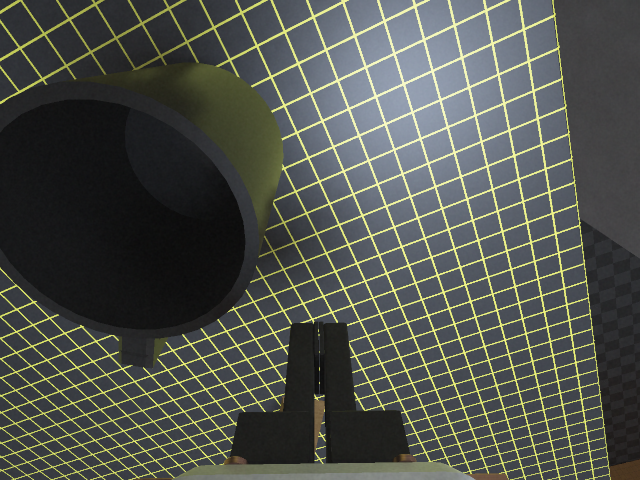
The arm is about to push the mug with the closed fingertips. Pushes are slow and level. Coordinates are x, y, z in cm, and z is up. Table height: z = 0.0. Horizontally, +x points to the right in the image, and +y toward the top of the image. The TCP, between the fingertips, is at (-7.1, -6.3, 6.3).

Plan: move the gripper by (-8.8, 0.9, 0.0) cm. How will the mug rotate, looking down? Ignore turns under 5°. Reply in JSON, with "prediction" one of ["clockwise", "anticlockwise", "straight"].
{"prediction": "clockwise"}
